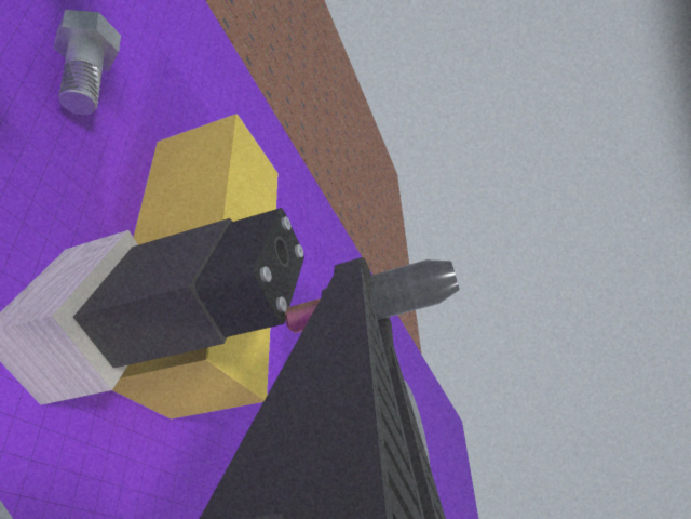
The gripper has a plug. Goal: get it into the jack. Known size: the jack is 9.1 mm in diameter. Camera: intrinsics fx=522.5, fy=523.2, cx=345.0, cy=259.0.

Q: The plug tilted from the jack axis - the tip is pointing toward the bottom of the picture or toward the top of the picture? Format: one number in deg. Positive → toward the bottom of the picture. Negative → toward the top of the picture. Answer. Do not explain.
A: 2
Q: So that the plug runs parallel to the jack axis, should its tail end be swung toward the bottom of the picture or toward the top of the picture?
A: Down
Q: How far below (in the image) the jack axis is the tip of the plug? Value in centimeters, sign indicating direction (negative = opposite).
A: 2.31
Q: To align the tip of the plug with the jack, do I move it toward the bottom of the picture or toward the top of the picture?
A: Up
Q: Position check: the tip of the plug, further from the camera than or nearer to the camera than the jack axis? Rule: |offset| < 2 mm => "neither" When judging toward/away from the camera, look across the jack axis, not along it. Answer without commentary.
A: Nearer
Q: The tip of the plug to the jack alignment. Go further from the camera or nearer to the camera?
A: Further
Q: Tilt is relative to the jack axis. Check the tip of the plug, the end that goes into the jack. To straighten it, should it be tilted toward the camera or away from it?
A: Away from it
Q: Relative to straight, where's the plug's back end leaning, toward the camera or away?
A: It's leaning away from the camera.
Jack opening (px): (282, 251)
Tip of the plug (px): (288, 321)
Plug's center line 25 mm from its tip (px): (362, 300)
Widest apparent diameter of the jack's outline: 26 px
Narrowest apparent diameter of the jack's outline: 10 px
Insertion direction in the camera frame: [-0.93, 0.24, 0.27]
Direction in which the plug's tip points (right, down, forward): [-0.94, 0.27, 0.20]
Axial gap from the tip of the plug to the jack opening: 0.28 cm
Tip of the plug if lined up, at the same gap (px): (289, 249)
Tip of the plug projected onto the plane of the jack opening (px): (280, 322)
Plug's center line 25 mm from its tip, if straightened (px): (362, 304)
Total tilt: 5 degrees
